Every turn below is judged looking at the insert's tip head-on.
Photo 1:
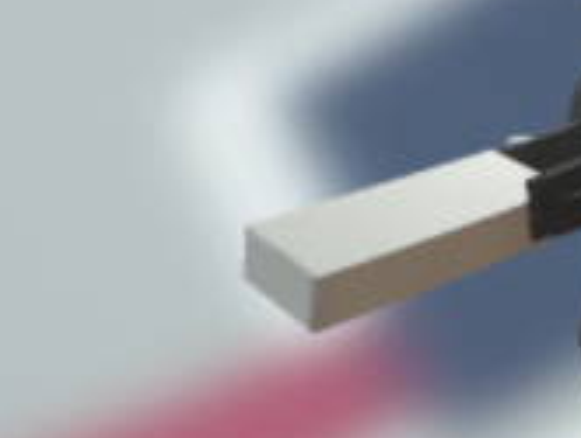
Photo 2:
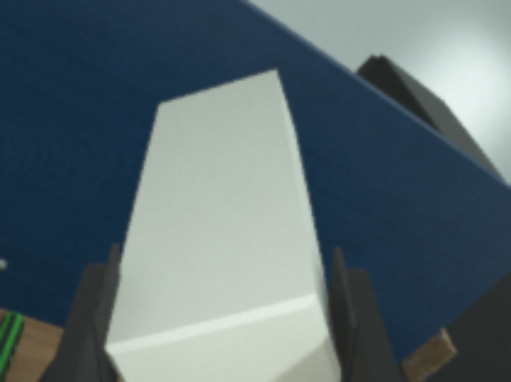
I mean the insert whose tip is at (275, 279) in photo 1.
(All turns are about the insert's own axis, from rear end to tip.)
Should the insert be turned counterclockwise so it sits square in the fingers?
Yes

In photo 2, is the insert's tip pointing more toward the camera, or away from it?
Away

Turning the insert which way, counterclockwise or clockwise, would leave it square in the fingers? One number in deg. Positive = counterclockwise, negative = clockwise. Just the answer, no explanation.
+19

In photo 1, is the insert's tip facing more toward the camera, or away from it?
Toward
